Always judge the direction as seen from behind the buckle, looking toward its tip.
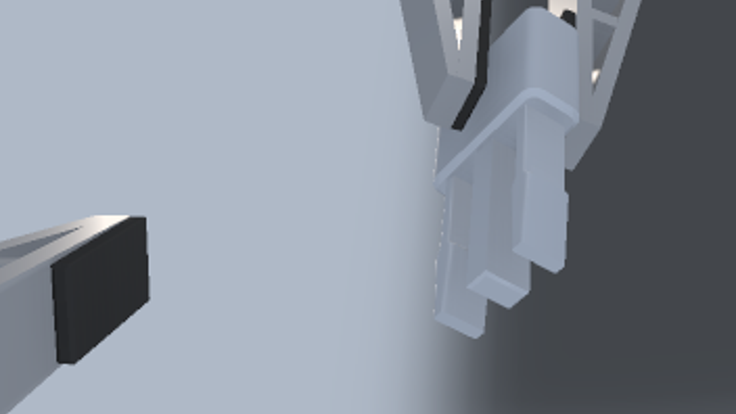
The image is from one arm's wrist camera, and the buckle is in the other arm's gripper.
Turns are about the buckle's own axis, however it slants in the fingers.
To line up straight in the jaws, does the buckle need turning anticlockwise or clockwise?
Clockwise
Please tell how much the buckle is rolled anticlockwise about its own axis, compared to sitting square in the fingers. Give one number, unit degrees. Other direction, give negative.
14
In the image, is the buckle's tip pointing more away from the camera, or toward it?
Toward
